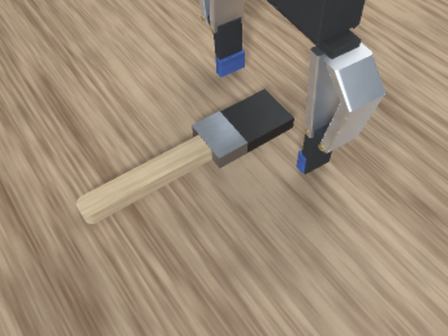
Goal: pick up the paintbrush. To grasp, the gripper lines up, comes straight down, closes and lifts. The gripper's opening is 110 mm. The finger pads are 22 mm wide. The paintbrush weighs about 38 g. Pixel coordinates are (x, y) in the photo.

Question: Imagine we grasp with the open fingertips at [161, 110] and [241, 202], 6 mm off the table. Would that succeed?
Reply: Yes.
